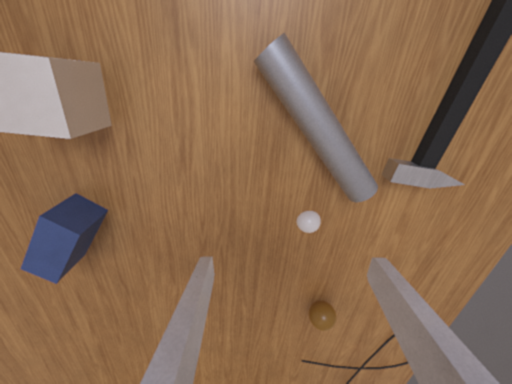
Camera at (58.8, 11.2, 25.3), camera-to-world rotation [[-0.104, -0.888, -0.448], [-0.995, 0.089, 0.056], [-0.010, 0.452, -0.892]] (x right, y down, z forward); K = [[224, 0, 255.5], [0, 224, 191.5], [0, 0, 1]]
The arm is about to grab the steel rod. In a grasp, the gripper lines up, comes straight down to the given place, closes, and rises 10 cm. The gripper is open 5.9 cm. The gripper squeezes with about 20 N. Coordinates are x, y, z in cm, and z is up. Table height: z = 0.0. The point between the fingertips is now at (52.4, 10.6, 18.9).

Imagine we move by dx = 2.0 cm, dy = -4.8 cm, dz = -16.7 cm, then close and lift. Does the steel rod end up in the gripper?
No.
